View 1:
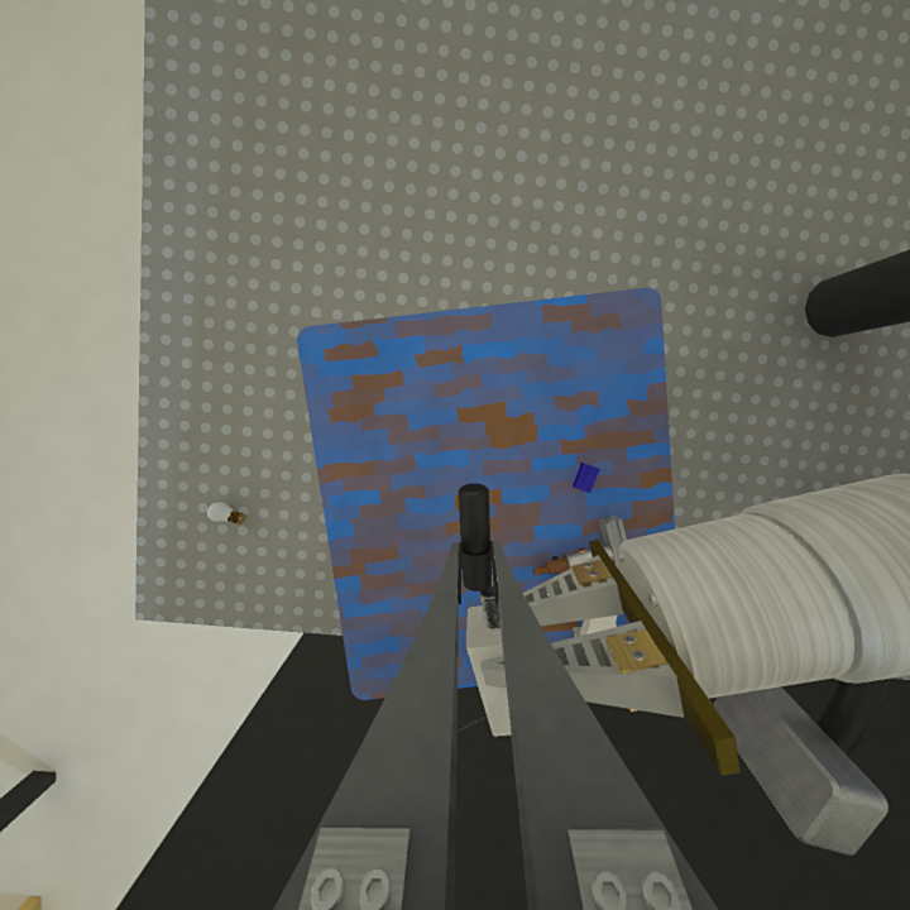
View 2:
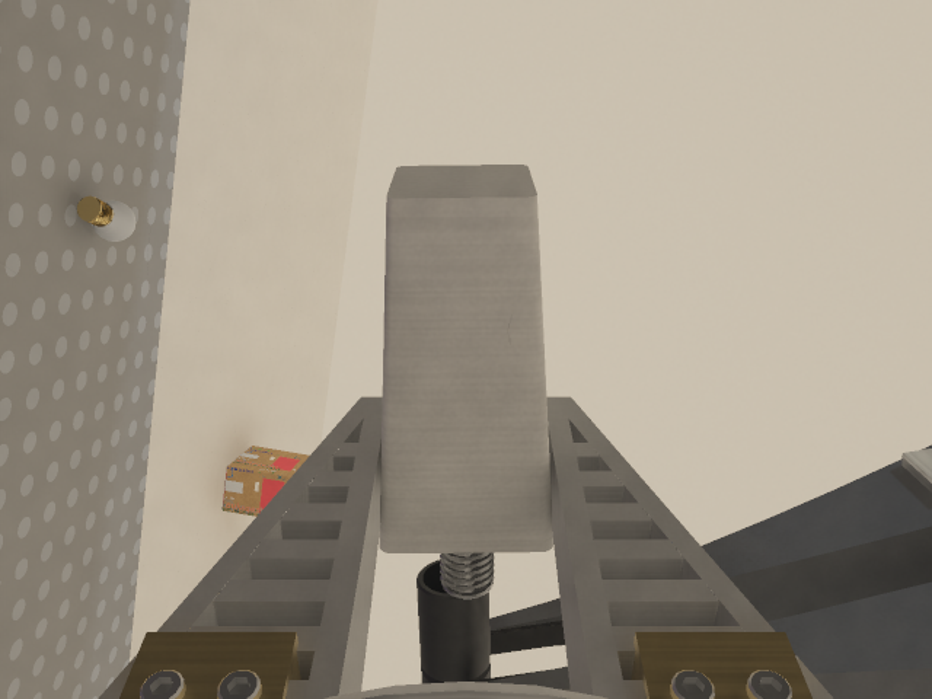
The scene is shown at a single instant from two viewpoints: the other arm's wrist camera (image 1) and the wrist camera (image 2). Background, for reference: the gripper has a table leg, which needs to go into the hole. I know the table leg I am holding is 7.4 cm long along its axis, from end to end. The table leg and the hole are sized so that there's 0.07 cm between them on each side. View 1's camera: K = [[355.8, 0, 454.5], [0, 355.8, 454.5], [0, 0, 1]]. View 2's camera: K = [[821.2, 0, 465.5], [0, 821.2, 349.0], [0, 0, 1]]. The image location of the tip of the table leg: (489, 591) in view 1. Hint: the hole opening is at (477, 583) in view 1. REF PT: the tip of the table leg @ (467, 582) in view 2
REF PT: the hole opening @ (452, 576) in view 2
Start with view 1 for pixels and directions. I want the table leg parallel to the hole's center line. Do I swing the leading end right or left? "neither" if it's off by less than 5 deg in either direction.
right
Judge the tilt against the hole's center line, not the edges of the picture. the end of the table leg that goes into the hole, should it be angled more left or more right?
right
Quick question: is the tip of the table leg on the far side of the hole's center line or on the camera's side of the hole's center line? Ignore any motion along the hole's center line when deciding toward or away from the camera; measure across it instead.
camera's side
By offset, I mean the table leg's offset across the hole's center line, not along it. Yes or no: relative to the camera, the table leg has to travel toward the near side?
No
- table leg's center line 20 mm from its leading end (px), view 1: (496, 627)
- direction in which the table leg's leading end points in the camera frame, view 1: [-0.17, -0.96, -0.23]
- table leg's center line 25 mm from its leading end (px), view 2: (465, 466)
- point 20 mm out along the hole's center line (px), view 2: (448, 481)
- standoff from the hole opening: 2.5 mm
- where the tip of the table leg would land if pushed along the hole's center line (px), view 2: (467, 593)
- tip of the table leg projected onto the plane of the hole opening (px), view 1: (489, 586)
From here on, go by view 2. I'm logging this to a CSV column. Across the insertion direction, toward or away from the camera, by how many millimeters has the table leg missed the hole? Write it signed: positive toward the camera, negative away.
5.9
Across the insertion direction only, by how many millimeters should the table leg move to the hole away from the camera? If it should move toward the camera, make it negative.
+5.9 mm
